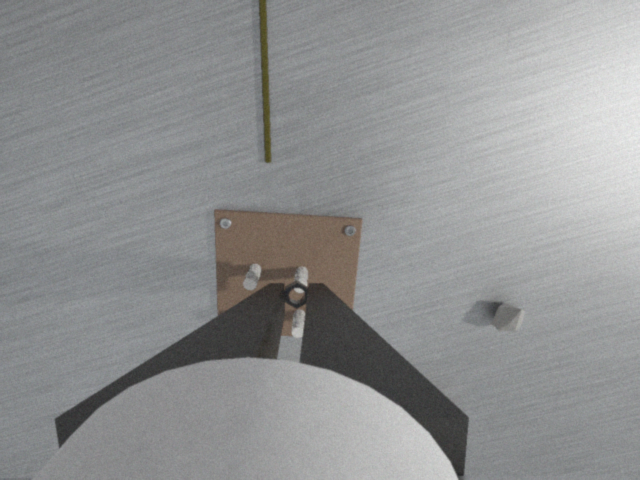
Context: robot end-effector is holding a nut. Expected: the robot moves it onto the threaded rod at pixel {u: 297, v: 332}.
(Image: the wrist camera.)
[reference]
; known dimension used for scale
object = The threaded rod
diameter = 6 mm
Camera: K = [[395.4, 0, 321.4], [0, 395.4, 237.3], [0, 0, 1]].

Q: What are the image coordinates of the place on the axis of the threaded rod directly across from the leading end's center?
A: (296, 346)

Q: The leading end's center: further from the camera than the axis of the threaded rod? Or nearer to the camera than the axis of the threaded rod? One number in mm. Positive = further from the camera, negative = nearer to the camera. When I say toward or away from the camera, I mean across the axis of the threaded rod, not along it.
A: -27.1

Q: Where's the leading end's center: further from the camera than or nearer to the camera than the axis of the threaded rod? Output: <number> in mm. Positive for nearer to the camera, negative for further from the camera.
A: 27.1

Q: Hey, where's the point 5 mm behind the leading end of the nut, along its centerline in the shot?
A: (297, 295)

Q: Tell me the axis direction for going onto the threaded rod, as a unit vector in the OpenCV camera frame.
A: [-0.01, -0.35, 0.94]

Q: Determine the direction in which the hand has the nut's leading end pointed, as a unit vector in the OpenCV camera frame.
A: [-0.14, -0.13, 0.98]

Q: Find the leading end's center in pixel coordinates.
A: (296, 292)

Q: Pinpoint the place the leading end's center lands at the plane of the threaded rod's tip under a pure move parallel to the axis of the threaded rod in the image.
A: (297, 281)

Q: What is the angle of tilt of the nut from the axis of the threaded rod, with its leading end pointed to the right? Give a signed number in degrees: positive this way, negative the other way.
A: -6.0

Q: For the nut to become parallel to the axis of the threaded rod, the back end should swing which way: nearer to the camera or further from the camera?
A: Further

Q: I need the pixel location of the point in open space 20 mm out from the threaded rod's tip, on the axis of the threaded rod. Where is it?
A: (295, 359)
